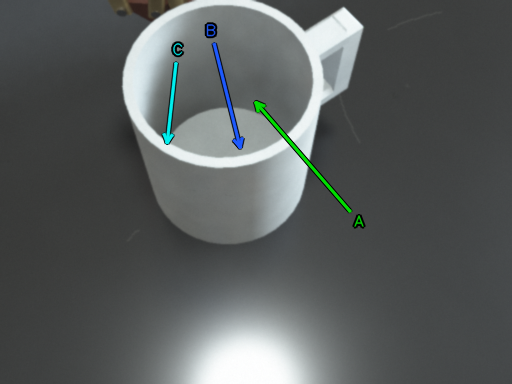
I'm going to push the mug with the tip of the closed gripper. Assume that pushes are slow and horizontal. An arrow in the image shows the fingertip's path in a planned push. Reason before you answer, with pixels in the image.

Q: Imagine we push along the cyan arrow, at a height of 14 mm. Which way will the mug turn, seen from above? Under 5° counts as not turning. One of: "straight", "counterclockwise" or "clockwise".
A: Center of mass: (238, 129)
Path: (175, 63) to (167, 142)
Looking along the push, its line passes 32 mm right of the center of mass.
Pushing on the right turns it counterclockwise.
Answer: counterclockwise
